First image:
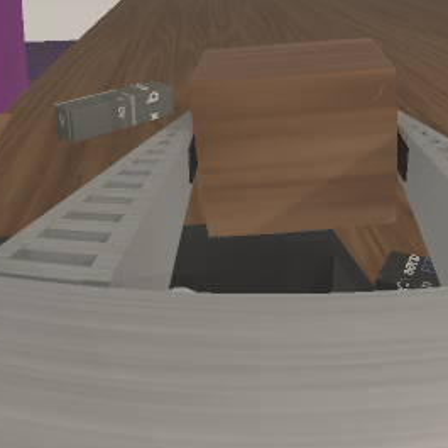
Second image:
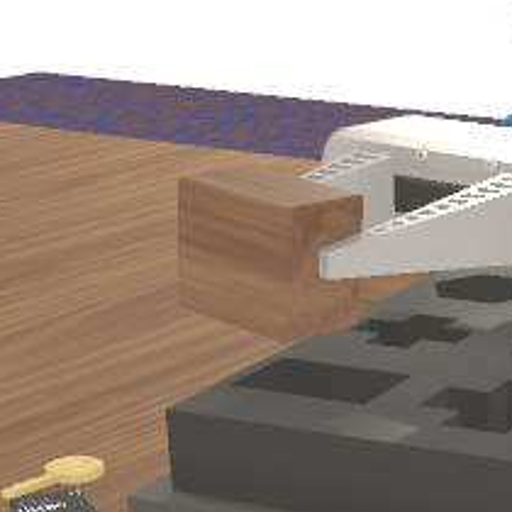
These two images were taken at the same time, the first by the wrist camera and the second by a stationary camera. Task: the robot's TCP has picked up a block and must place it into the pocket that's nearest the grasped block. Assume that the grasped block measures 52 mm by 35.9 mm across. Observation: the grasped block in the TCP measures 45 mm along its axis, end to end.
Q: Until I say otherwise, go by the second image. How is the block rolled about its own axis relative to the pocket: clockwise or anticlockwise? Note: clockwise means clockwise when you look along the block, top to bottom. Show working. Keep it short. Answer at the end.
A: Across its bottom, its midline runs from (216,299) to (320,334)
Matched to the pocket, that would run from (205,302) to (330,330)
So it's rolled about 14° clockwise
Final answer: clockwise
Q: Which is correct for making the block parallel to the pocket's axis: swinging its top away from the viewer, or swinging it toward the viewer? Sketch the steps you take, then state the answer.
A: If it were straight, the block would be seen about 75° from end-on
It's seen about 73° from end-on
Its top leans 75 - 73 = 2° toward the viewer, so its bottom points away from the viewer
Final answer: away
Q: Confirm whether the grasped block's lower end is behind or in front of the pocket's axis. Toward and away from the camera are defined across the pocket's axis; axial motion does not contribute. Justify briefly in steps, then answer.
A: The second image: bottom at (267,316), pocket at (321,380)
The first image: bottom at (299,201), pocket at (269,300)
Let g be the gap along the axis, d the offset away from the second image's camera, and s the offset to the right in the second image
s ≈ -18.0 mm
In the second image it looks 22.3 mm out along the axis: 0.96 g + 0.29 d = 22.3
In the first image it looks 9.1 mm across the axis (right is positive): 0.7 d - 0.71 s = 9.1
Solving: g = 24.8 mm, d = -5.3 mm
Final answer: in front
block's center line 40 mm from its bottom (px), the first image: (291,75)
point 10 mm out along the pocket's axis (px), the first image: (269,273)
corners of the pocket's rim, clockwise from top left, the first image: (171,276), (334,254), (380,322), (186,355)
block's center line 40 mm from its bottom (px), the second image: (270,200)
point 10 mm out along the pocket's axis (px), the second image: (320,352)
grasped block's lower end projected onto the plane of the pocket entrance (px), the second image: (271,386)
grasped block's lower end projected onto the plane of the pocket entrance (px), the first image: (298,270)
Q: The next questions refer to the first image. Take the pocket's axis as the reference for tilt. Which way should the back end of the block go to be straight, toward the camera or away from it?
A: Away from the camera, by 2°.
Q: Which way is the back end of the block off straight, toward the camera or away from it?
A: Toward the camera, by 2°.
